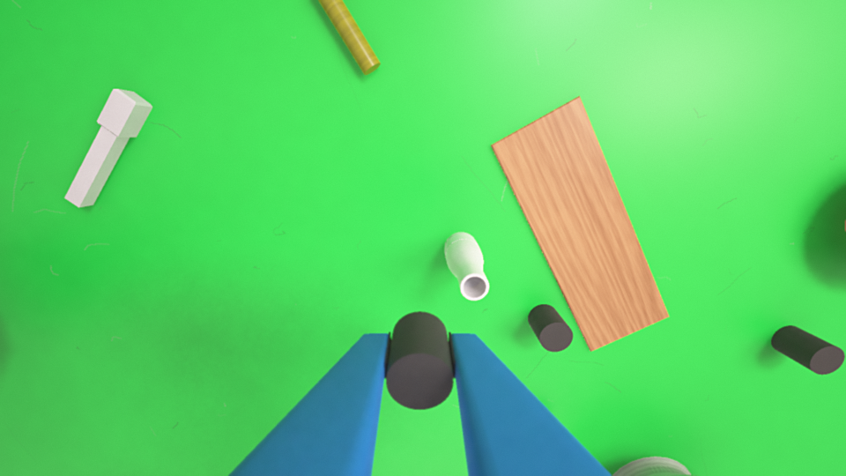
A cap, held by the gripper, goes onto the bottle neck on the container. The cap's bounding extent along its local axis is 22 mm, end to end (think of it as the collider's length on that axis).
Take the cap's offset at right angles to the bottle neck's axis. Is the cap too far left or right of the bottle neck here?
left
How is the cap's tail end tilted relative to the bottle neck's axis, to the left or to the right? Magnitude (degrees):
0°
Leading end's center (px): [419, 335]
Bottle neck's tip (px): [474, 287]
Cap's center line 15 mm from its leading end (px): [419, 364]
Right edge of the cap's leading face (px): [446, 331]
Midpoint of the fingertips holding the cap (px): [419, 338]
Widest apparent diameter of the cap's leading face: 55 px
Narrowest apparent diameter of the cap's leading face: 48 px
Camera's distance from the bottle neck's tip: 14.6 cm
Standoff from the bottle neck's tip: 32.0 mm
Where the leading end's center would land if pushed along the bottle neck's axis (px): [420, 294]
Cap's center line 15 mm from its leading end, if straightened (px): [419, 363]
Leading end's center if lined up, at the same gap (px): [488, 327]
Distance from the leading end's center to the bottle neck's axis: 22.4 mm
